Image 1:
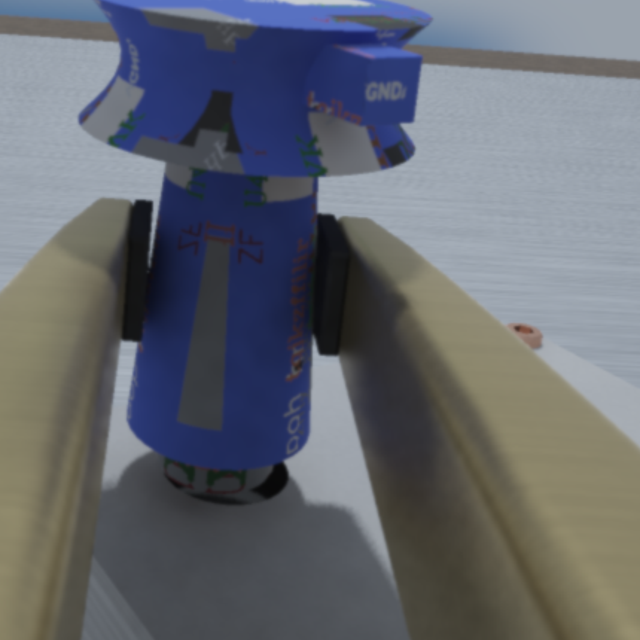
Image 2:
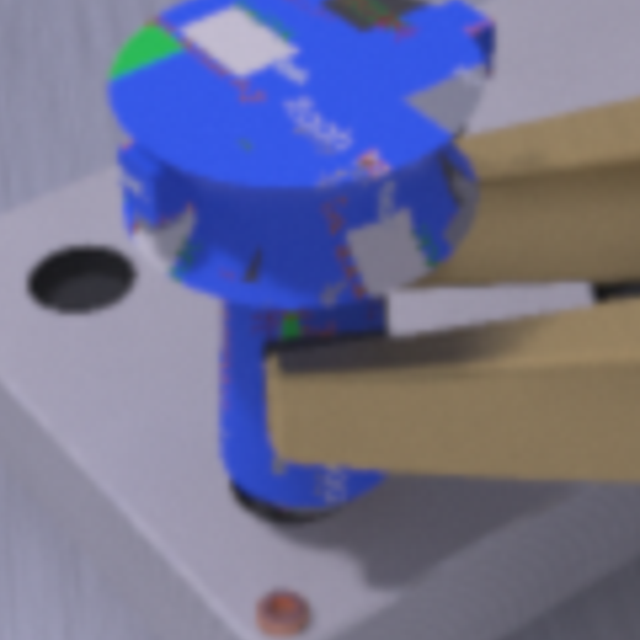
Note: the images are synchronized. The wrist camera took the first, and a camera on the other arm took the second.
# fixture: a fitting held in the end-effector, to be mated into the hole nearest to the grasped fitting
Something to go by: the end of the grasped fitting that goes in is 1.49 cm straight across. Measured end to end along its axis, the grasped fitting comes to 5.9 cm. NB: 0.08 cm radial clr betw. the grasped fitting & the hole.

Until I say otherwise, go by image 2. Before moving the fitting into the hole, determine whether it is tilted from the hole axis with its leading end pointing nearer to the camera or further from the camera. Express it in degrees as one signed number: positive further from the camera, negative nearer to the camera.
0

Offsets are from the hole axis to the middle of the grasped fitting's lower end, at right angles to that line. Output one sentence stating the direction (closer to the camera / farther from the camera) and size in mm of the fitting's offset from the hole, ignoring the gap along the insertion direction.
The fitting is 2 mm closer to the camera.

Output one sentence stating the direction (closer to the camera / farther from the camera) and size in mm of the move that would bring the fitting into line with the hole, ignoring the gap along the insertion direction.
Move it 2 mm farther from the camera.

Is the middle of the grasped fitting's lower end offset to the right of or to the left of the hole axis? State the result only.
right

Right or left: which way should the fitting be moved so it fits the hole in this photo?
left
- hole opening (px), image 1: [225, 468]
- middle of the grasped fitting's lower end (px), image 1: [214, 461]
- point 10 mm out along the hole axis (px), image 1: [232, 397]
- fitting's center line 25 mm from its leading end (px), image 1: [231, 276]
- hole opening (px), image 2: [292, 479]
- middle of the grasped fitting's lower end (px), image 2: [310, 475]
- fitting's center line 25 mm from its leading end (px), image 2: [305, 324]
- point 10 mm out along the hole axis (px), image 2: [289, 423]
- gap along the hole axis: 2 mm
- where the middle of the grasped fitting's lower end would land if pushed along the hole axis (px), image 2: [311, 486]
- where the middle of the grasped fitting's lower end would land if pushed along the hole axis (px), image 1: [212, 477]
